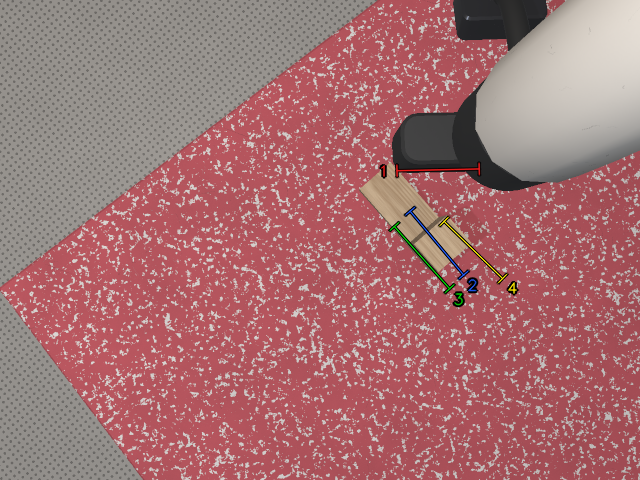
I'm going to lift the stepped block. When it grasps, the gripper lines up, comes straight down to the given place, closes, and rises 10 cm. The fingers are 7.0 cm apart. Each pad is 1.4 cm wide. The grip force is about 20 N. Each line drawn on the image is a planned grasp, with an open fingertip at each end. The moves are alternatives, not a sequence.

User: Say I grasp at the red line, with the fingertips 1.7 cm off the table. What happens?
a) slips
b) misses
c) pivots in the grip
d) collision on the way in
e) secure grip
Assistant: b

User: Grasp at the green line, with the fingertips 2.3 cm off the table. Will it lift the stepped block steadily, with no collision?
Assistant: Yes

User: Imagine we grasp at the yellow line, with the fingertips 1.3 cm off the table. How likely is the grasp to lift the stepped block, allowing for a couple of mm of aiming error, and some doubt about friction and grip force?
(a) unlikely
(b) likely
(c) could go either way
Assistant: a
